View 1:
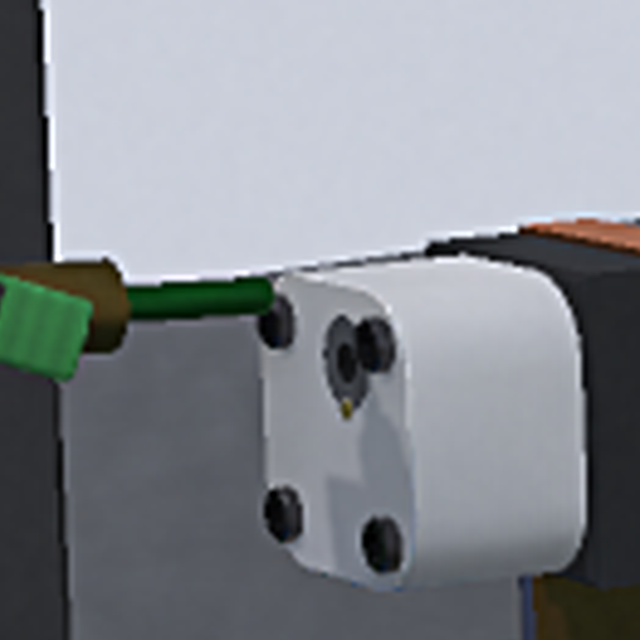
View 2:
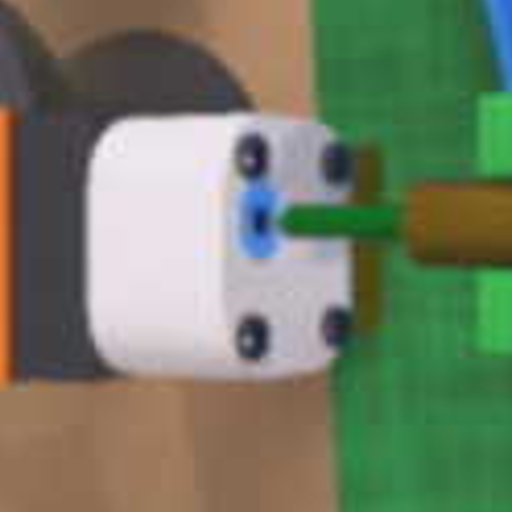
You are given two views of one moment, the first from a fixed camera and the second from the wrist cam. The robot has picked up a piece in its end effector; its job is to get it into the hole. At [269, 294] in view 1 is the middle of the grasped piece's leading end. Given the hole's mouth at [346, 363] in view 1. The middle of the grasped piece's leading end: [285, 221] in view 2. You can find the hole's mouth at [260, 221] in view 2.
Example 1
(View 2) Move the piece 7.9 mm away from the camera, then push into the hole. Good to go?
Yes. It's already straight, so go ahead.
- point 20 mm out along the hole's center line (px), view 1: [170, 382]
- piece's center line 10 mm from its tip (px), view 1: [180, 300]
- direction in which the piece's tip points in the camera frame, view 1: [0.95, -0.04, 0.31]
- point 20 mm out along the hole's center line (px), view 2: [405, 221]
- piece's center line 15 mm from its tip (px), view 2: [399, 222]
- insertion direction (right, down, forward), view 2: [-0.90, 0.00, 0.43]
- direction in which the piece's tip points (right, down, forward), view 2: [-0.89, -0.01, 0.46]
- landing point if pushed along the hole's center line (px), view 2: [224, 221]
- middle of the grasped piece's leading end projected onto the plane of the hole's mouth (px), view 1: [343, 287]
